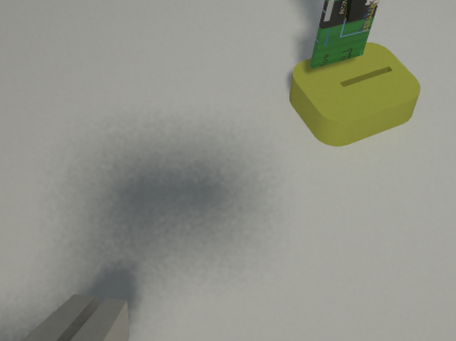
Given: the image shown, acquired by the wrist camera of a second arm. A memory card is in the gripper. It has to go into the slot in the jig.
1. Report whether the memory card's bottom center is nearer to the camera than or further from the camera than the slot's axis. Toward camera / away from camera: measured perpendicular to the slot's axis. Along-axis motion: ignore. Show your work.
Bottom at (336, 60), slot at (366, 76)
Gap along the axis ≈ 10.4 mm
Pushed straight in, it lands at (332, 79)
Its miss has a component of 10.3 px nearer to the camera
Scale that way ≈ 1.65 px/mm
Offset = 10.3 / 1.65 = 6.2 mm
Answer: Nearer

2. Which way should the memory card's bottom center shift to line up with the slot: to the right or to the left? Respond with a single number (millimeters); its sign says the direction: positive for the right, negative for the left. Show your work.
Bottom at (336, 60), slot at (366, 76)
Gap along the axis ≈ 10.4 mm
Pushed straight in, it lands at (332, 79)
Its miss has a component of 32.5 px to the left
Scale that way ≈ 2.46 px/mm
Offset = 32.5 / 2.46 = 13.2 mm
Answer: 13.2

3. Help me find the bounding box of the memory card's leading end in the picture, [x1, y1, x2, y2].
[309, 52, 362, 69]

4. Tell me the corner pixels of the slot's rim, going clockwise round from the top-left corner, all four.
(339, 82), (388, 66), (392, 70), (343, 87)

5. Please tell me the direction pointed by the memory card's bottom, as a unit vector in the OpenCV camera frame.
[-0.14, 0.71, 0.69]

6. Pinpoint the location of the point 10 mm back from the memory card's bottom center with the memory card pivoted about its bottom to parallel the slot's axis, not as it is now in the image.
(340, 41)
